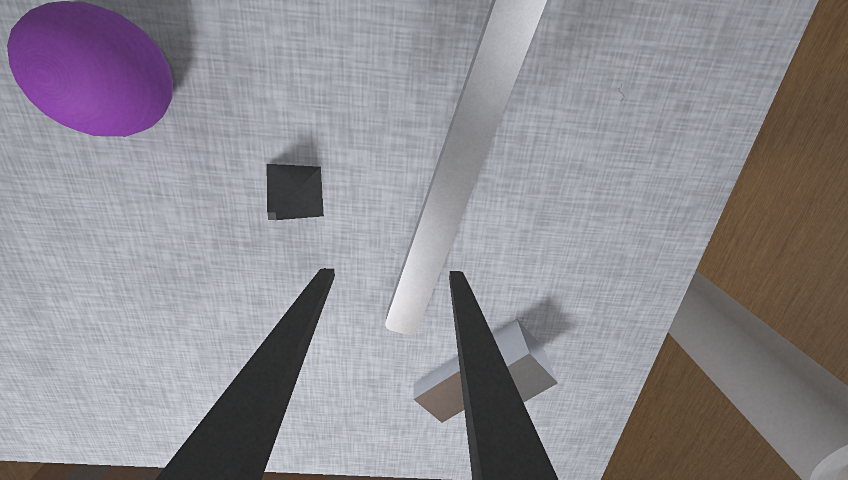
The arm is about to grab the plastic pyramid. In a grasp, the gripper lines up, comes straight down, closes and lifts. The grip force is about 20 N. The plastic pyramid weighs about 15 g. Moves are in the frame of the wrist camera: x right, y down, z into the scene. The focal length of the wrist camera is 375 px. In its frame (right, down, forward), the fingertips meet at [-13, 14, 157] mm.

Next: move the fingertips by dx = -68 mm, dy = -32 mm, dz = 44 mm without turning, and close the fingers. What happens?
It's held firmly, and lifts cleanly.

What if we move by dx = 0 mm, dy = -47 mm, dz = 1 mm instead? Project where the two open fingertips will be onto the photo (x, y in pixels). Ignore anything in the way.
[335, 161] and [449, 164]

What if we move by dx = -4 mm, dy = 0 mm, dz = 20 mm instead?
[336, 268] and [438, 270]
